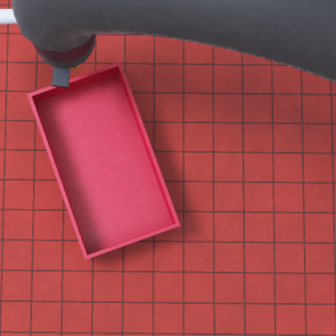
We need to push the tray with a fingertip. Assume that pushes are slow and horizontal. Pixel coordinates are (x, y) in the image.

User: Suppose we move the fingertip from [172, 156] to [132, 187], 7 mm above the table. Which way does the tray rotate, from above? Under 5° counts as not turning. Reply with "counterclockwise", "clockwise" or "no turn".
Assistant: clockwise
